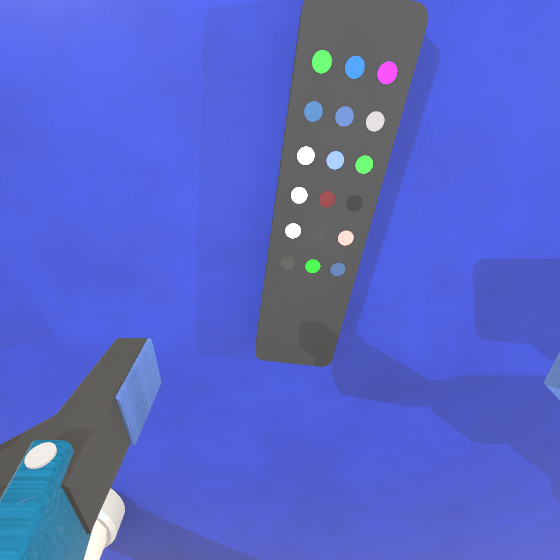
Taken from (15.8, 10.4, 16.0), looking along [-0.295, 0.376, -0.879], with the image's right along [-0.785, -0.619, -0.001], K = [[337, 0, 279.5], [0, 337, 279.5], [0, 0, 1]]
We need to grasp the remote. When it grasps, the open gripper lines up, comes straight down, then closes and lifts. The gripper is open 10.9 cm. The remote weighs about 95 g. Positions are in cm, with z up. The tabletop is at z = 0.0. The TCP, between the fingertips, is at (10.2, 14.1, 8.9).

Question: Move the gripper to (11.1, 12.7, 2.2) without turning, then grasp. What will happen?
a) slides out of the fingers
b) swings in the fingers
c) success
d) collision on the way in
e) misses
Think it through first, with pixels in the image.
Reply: Open fingertips: (204, 221) and (460, 221)
Their height above the table: 2.2 cm
Way in: clear.
Between the pads: nothing. They close 0.4 cm short of it.
Answer: e
